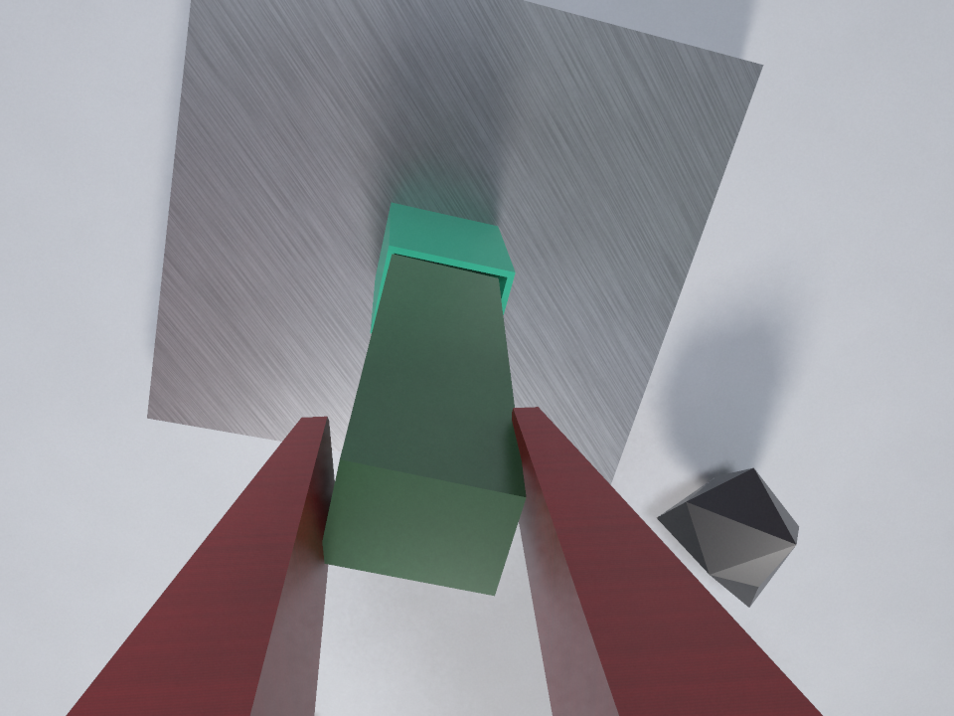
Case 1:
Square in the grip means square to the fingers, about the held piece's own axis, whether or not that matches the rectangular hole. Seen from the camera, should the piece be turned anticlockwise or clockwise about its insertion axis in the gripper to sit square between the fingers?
Anticlockwise

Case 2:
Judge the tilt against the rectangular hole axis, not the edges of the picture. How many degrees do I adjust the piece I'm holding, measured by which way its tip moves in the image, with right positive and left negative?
-3°

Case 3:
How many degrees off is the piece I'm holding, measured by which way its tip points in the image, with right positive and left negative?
3°

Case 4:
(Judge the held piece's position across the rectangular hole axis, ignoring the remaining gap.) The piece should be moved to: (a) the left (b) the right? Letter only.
b

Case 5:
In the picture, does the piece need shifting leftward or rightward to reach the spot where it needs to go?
It needs shifting rightward.

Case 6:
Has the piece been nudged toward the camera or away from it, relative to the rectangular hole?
Toward it
